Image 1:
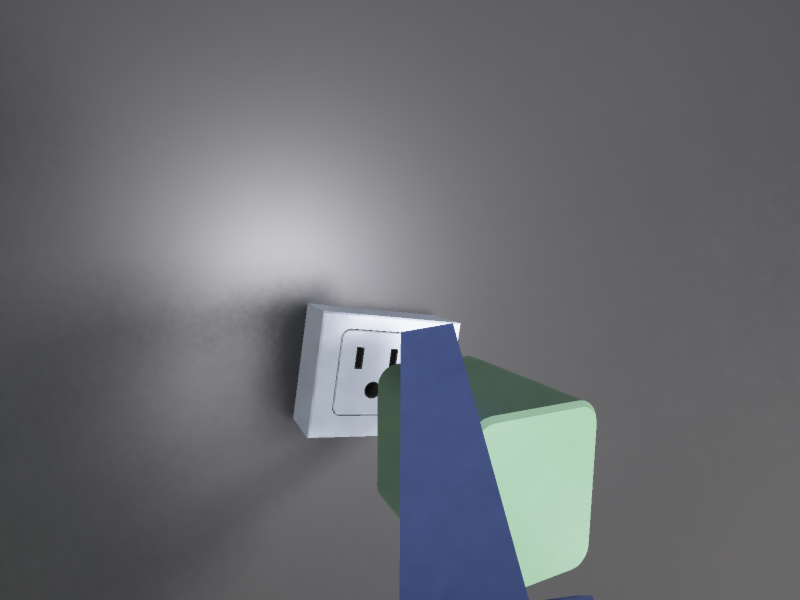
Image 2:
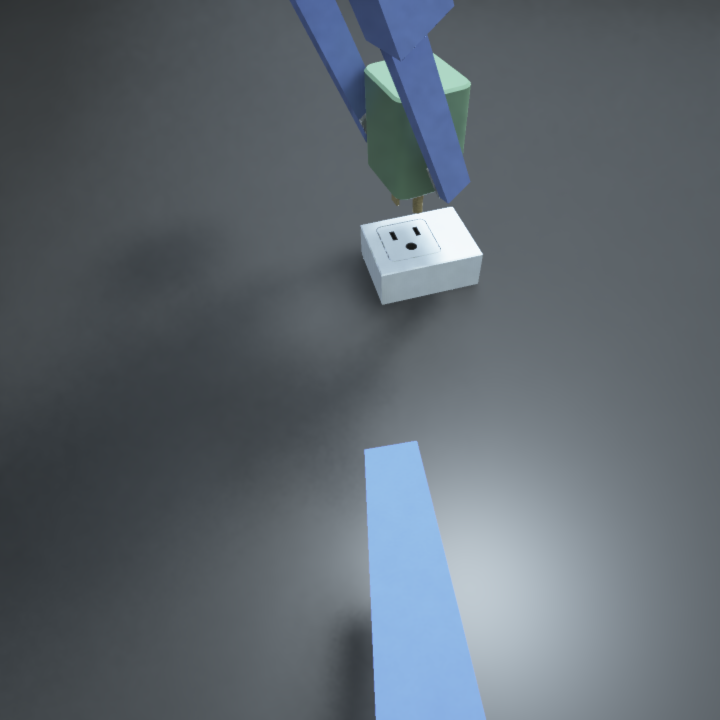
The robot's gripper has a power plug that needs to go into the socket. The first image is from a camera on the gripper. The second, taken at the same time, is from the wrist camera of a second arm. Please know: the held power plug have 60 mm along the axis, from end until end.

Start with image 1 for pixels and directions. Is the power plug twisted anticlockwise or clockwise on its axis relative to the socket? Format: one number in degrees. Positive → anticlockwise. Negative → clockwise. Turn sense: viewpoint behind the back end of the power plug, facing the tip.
8.1
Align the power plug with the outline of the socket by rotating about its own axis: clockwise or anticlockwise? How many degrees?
Clockwise, 8.1 degrees
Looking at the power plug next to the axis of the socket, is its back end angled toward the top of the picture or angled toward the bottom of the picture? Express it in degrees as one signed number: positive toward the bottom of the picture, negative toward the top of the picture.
0.0
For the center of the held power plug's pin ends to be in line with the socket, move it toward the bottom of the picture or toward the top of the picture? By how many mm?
Up, 4 mm
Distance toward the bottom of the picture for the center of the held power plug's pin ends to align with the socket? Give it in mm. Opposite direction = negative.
-4
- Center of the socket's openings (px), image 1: [374, 373]
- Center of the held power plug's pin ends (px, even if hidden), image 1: [403, 406]
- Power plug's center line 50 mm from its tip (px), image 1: [505, 479]
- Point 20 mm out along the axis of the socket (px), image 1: [399, 389]
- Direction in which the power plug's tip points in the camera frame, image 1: [-0.44, -0.12, 0.89]
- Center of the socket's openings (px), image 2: [407, 239]
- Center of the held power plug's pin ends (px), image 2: [411, 205]
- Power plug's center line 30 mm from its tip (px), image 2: [413, 145]
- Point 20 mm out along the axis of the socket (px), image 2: [408, 206]
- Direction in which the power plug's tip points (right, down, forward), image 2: [0.05, 0.63, 0.78]
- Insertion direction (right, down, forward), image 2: [0.05, 0.63, 0.78]
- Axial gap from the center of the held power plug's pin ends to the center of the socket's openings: 24 mm
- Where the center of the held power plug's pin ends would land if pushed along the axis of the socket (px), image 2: [410, 244]
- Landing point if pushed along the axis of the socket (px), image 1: [373, 385]
